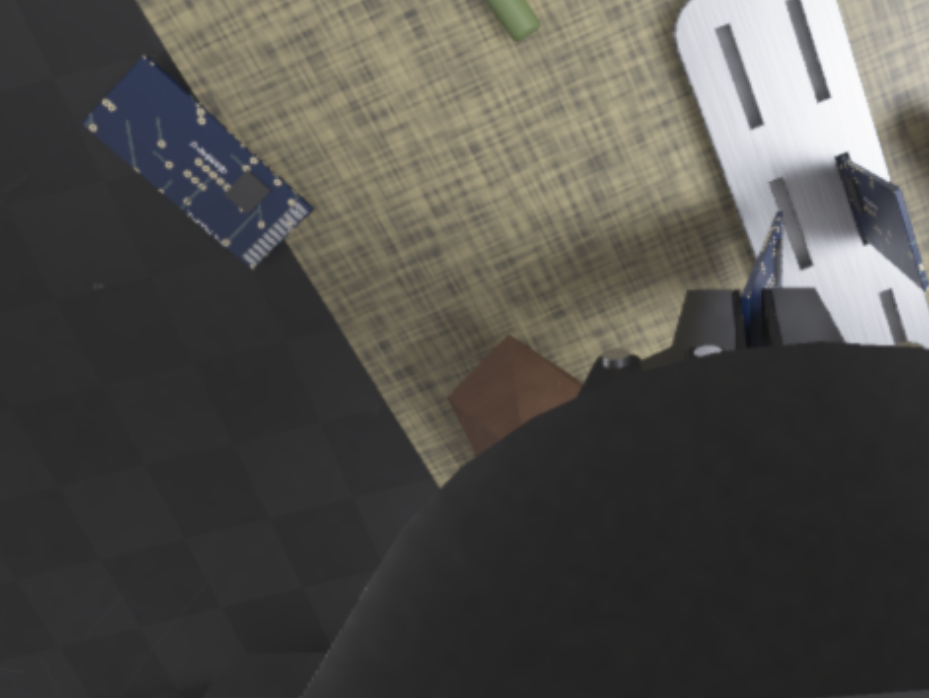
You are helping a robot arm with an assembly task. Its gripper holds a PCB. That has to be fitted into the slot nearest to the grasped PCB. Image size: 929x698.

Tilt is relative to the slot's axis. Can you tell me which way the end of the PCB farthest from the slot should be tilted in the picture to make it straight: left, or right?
Right

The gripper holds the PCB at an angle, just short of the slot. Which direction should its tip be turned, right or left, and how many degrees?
Left, 17 degrees
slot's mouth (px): (791, 225)
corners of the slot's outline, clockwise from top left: (769, 182), (782, 177), (813, 265), (800, 270)

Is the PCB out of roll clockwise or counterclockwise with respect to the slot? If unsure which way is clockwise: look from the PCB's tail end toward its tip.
clockwise

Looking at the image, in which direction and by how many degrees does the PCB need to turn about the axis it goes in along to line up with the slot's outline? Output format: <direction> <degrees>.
counterclockwise 19
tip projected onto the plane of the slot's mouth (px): (771, 243)

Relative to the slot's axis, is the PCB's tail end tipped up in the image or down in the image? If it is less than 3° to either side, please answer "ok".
down

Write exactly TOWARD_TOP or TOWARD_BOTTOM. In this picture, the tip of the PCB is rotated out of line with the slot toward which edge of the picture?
TOWARD_TOP
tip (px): (780, 256)

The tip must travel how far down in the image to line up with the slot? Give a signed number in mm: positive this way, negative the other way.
-5
